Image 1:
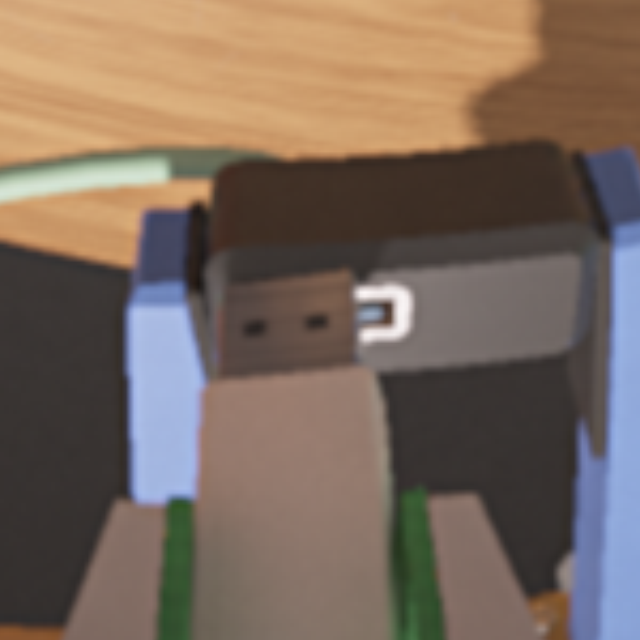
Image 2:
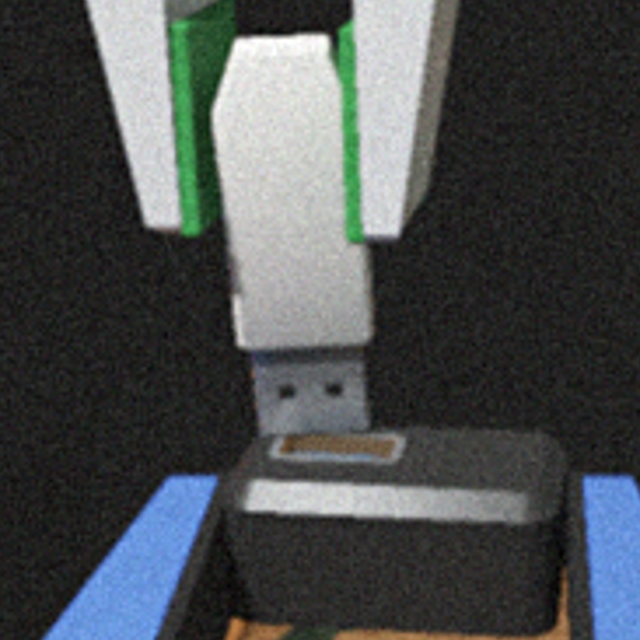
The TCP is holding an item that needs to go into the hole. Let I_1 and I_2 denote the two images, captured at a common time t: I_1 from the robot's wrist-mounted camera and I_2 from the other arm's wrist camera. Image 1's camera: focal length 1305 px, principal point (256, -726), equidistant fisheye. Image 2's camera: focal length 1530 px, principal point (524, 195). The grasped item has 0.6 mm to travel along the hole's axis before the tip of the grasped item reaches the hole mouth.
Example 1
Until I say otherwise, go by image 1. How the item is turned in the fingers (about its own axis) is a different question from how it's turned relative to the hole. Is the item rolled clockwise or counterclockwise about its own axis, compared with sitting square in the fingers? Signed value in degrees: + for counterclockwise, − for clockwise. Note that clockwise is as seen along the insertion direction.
11

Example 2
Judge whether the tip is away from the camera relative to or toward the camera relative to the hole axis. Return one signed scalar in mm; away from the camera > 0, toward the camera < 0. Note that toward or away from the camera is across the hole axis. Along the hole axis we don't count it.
-4.5

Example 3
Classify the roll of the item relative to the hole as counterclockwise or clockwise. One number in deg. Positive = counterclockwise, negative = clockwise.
9

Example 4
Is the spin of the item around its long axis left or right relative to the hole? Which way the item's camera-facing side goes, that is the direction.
Left

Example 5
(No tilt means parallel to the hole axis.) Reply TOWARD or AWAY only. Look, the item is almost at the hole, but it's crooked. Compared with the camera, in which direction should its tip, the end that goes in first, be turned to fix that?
AWAY
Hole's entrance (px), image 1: (328, 316)
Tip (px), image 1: (289, 290)
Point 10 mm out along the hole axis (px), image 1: (334, 391)
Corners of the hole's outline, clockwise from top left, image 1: (259, 301), (397, 295), (396, 329), (261, 335)
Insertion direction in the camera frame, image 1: [0.00, 0.00, 1.00]
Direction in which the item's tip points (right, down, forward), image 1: [0.00, -0.15, 0.99]
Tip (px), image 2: (315, 422)
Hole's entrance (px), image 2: (337, 446)
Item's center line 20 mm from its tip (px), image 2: (301, 267)
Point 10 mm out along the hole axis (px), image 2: (334, 363)
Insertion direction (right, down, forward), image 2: [0.00, 0.96, 0.29]
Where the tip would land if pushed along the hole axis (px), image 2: (315, 427)
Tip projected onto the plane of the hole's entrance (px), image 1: (289, 286)
